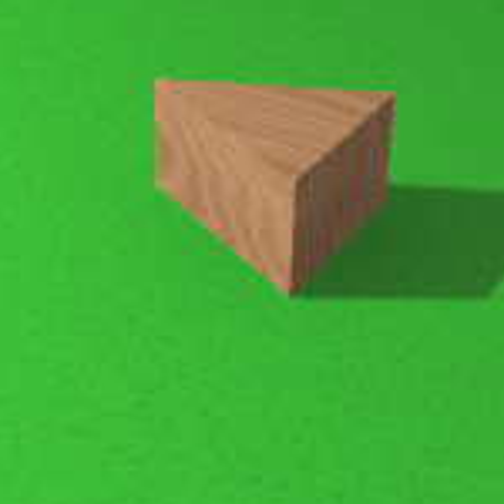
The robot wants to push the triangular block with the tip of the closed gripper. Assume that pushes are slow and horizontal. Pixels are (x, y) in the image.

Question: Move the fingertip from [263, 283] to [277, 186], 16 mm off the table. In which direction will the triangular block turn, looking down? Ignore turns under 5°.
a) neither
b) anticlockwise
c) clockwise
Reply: b
